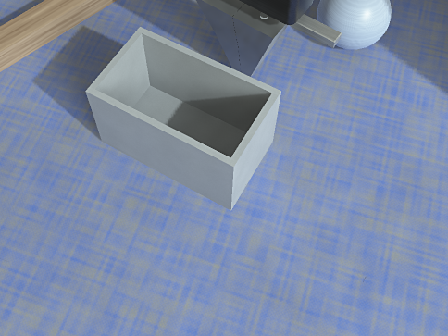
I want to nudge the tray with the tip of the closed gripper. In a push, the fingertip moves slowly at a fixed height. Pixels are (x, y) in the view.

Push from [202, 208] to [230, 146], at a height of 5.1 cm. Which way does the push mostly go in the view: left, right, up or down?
up

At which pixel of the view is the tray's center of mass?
[185, 121]

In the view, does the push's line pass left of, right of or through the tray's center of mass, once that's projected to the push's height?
Right of it

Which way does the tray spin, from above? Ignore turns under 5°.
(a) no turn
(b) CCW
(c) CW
b
